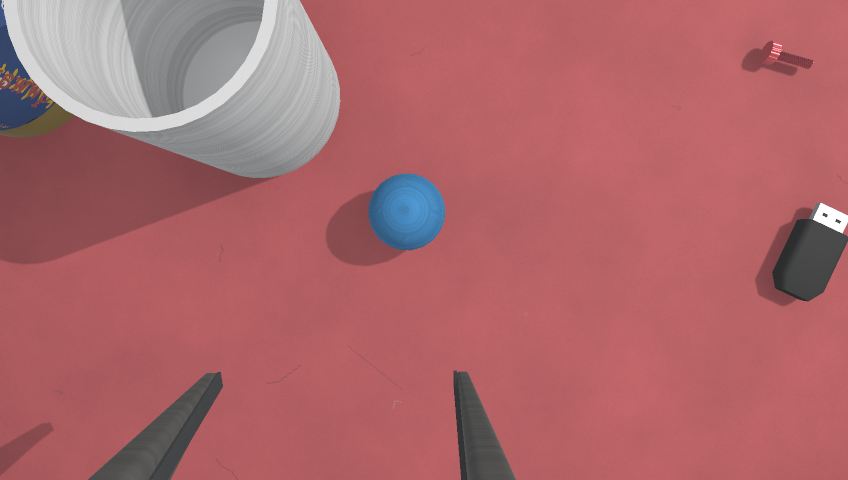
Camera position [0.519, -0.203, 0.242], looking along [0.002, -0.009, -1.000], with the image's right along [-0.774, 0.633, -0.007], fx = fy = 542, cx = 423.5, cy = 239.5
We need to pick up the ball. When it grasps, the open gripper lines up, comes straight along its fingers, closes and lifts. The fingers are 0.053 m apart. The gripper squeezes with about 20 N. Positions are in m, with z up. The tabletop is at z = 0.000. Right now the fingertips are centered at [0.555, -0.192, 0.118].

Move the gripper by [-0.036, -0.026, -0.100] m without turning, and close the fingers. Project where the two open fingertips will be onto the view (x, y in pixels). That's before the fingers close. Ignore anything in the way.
[340, 215] and [469, 214]

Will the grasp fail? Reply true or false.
false
